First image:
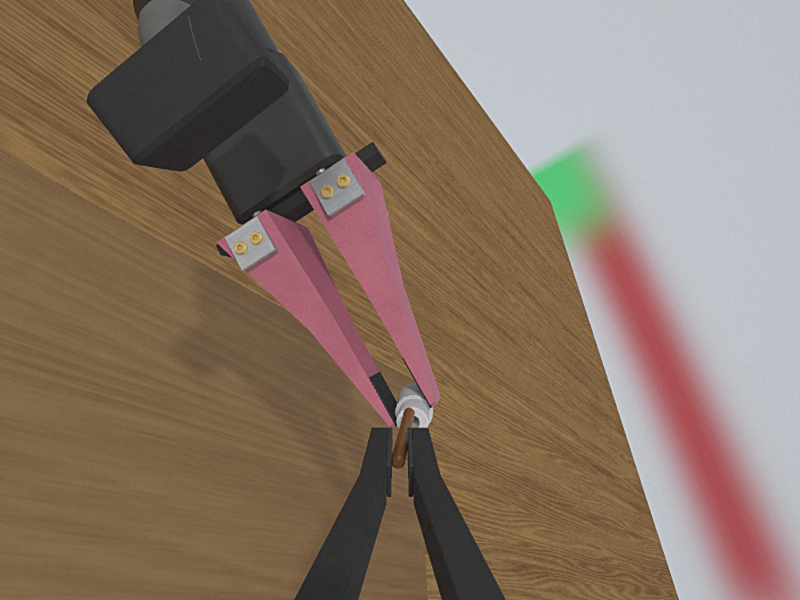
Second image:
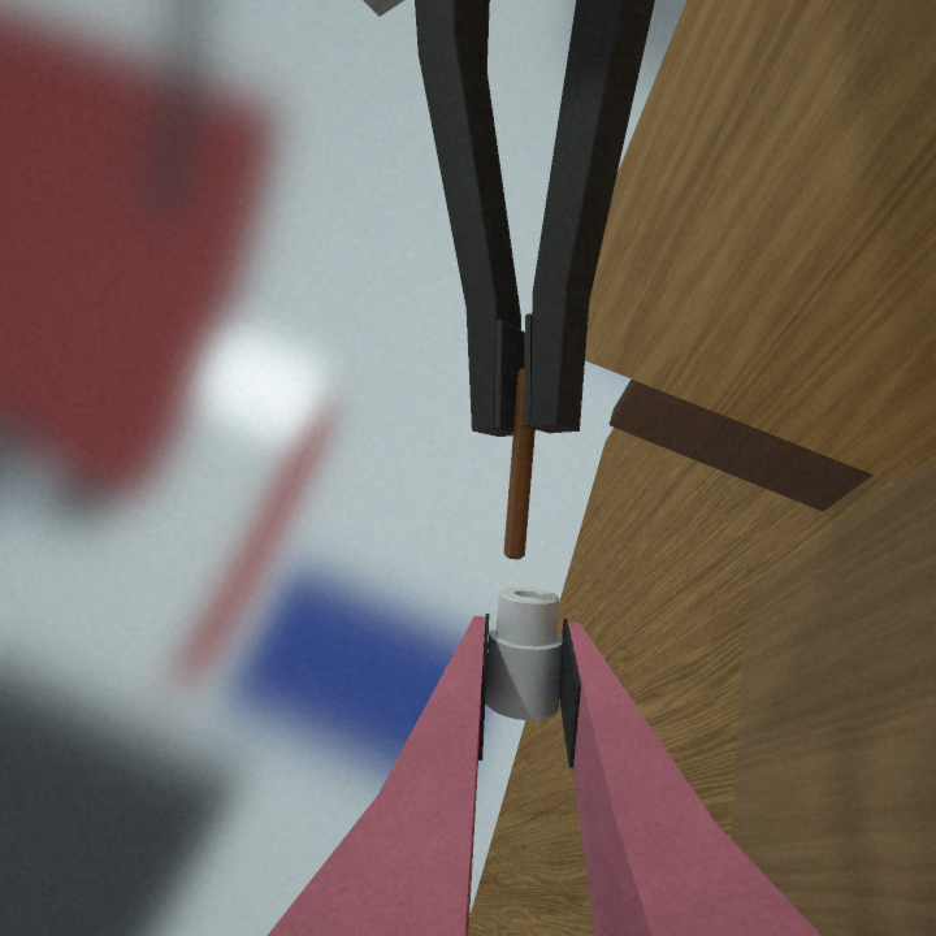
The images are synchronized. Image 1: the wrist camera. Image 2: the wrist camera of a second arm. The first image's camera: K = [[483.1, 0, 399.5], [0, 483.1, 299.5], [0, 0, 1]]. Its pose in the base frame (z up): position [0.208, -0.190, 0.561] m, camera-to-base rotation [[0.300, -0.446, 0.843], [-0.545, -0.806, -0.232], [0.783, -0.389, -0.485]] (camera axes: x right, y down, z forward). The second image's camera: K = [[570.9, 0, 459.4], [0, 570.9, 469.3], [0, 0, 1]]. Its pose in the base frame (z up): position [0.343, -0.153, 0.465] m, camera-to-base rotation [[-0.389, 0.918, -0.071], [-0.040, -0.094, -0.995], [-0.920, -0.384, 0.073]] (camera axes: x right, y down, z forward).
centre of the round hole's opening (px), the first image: (412, 422)
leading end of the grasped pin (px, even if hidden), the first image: (409, 412)
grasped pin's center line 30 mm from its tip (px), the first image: (400, 450)
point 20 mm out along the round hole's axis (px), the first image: (408, 446)
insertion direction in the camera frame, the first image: [0.10, -0.19, 0.98]
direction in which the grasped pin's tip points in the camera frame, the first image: [0.12, -0.19, 0.98]
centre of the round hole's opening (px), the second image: (528, 593)
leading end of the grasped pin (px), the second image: (513, 557)
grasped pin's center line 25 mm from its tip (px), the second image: (524, 434)
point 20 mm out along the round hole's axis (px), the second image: (535, 501)
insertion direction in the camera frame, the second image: [-0.06, 1.00, 0.04]
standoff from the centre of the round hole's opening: 8.9 mm
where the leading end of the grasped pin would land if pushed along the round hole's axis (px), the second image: (510, 601)
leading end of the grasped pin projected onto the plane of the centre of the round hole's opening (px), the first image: (411, 402)
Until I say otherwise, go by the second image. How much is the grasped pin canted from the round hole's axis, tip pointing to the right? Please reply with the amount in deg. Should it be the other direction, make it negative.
-1
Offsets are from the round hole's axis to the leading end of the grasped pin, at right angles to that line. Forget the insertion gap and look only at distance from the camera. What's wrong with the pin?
Too close to the camera.
